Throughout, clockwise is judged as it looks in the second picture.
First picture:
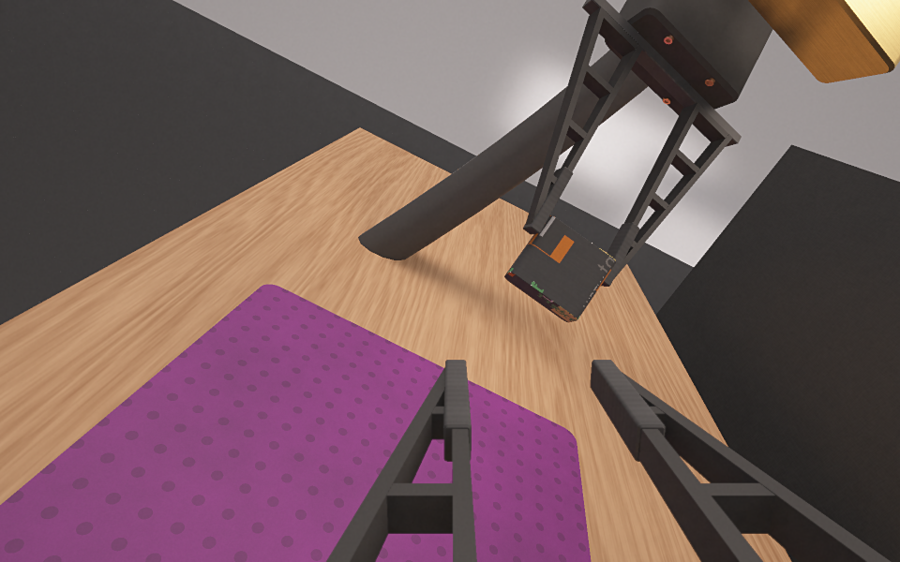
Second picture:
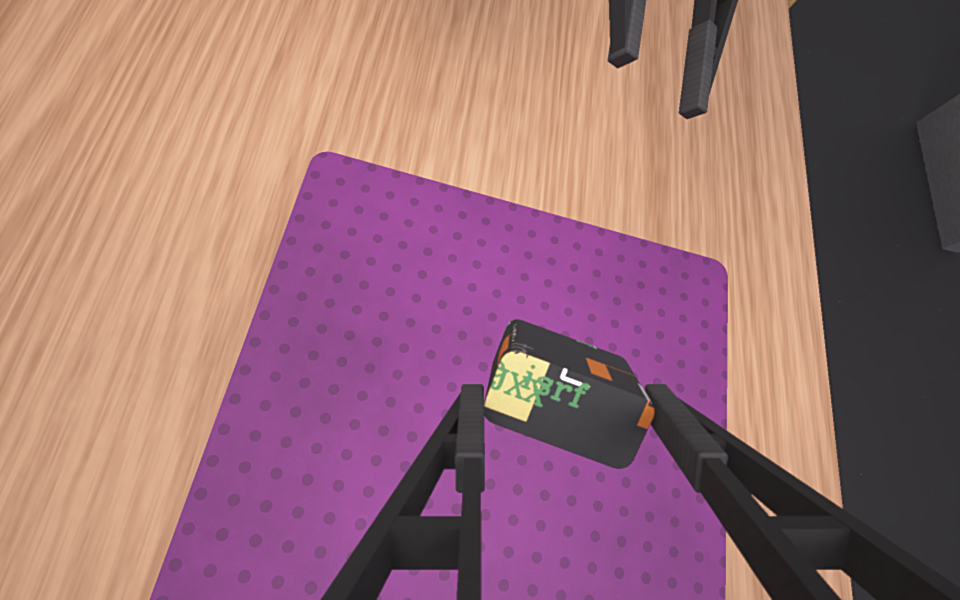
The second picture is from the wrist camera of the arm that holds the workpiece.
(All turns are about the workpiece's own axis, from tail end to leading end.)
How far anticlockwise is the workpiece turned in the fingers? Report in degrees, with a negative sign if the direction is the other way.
-19.5
